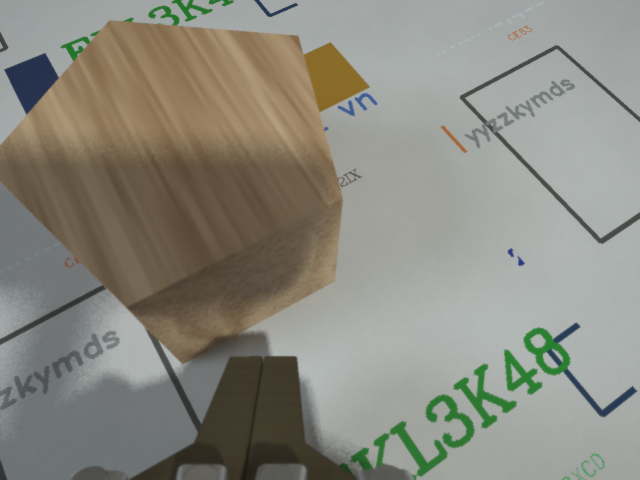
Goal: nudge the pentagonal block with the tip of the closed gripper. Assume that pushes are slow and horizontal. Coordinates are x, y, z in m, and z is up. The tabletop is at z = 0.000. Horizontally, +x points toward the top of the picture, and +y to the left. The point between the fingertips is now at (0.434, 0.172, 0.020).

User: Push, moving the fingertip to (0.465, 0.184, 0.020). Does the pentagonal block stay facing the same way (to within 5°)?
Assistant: Yes
